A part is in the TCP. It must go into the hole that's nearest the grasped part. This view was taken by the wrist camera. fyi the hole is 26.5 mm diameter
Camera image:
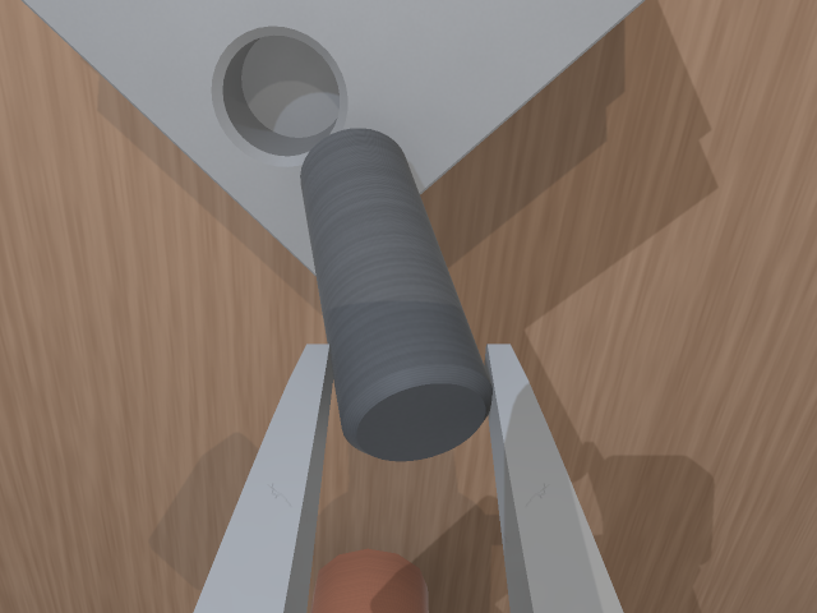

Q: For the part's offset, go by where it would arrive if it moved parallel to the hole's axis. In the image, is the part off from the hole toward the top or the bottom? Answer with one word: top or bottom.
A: bottom
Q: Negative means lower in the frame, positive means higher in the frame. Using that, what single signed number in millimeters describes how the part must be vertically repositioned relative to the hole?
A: +14.9 mm
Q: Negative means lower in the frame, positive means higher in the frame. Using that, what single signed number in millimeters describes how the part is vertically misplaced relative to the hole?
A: -14.9 mm
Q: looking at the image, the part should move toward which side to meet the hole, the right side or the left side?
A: the left side
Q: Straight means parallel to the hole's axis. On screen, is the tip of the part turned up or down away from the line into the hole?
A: up
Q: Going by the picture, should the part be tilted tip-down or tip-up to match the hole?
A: tip-down
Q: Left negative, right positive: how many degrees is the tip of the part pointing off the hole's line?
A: -12°
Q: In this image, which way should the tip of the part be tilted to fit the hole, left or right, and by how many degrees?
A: Right, 12 degrees
